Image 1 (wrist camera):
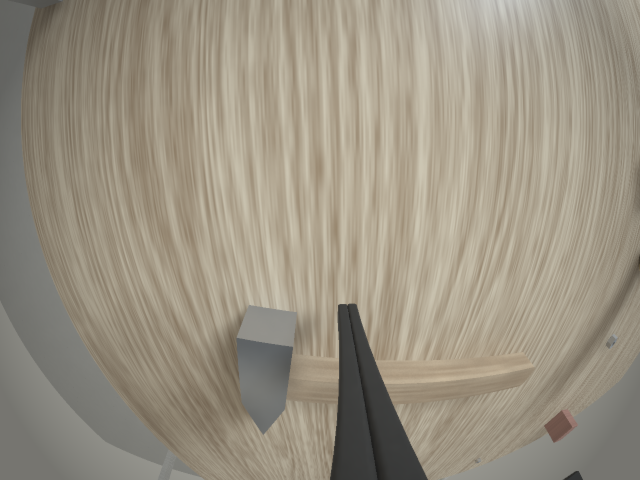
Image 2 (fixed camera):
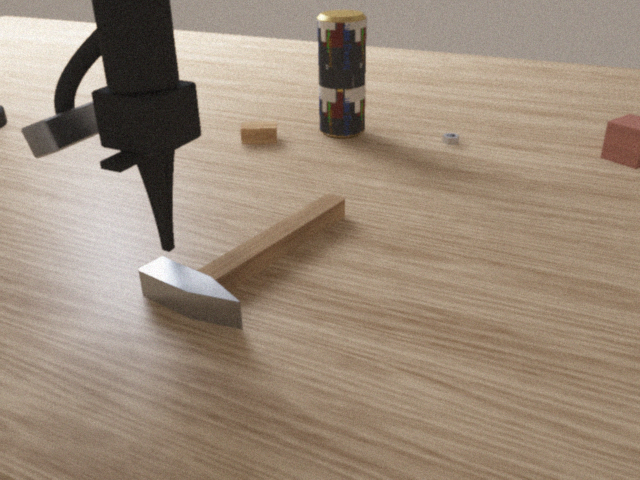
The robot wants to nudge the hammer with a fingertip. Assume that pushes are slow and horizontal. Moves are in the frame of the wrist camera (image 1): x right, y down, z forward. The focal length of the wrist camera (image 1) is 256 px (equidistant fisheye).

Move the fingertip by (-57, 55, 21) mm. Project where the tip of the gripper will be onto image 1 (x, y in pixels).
(231, 392)

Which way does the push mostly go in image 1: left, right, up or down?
left

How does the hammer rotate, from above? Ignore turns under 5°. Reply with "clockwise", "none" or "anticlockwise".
anticlockwise

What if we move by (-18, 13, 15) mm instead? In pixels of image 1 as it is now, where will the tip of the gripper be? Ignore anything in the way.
(302, 328)

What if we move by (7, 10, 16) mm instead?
(357, 321)
